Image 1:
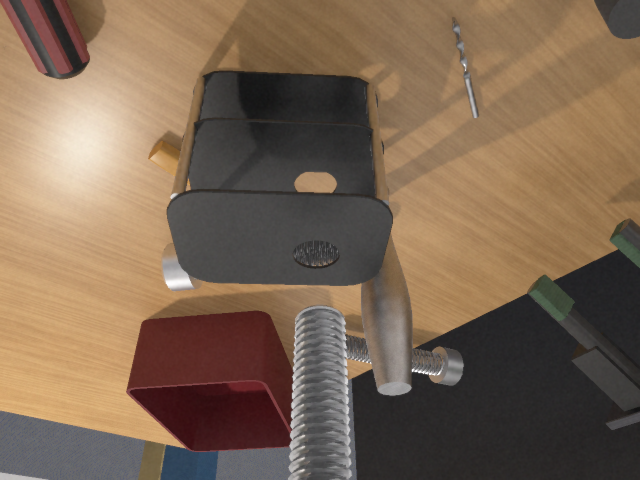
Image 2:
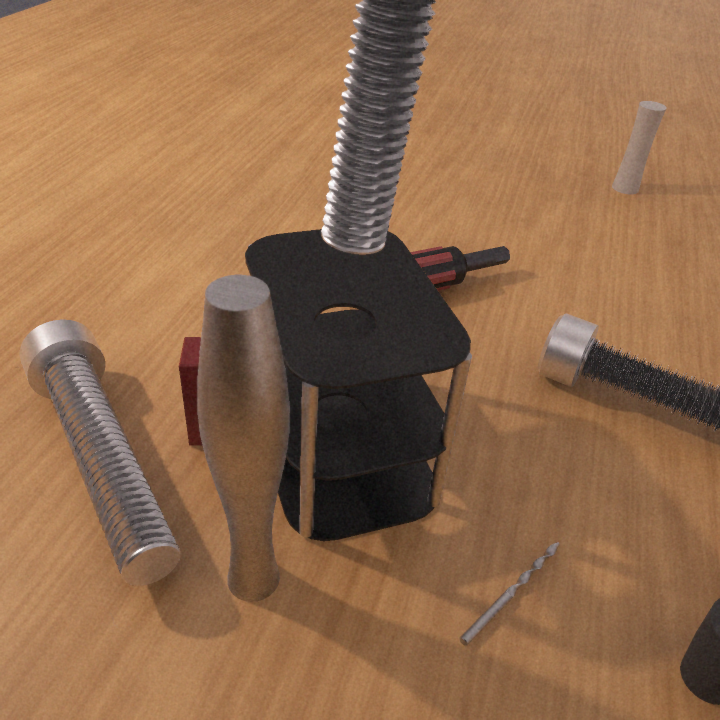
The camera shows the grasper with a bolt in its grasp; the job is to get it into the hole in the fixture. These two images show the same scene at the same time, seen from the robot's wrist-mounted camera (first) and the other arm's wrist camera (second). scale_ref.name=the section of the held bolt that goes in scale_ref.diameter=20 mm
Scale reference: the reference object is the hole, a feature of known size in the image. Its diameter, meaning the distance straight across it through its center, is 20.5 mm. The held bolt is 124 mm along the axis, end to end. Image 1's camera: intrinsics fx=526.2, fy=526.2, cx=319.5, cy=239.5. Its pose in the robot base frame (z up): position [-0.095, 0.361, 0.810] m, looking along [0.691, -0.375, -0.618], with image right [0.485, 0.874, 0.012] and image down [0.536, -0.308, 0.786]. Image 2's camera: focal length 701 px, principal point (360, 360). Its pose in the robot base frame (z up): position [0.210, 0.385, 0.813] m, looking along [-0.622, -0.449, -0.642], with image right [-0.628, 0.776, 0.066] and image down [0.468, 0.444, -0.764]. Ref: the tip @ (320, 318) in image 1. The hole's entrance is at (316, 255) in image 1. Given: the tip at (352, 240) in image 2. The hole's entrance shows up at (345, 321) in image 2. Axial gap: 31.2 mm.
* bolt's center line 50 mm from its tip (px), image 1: (320, 443)
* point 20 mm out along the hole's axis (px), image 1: (316, 294)
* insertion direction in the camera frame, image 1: [-0.01, -0.79, 0.62]
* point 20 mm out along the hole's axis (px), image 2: (348, 269)
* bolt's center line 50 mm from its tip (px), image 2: (384, 66)
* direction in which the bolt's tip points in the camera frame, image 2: [-0.17, 0.79, 0.59]
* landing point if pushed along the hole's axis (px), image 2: (347, 323)
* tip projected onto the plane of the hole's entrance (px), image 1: (319, 254)
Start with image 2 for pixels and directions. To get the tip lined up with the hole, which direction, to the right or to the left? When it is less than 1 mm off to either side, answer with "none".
none
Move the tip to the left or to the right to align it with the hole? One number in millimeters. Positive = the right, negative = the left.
-0.6
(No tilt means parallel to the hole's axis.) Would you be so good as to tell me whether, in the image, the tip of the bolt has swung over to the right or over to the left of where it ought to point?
It has swung 6° over to the left.
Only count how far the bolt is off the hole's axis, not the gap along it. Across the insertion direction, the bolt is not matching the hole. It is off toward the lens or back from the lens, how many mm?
Toward the lens, 1.2 mm.
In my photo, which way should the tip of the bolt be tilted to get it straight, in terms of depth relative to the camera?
Away from the camera
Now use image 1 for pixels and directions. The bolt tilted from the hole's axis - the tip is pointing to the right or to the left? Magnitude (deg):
right, 1 degree
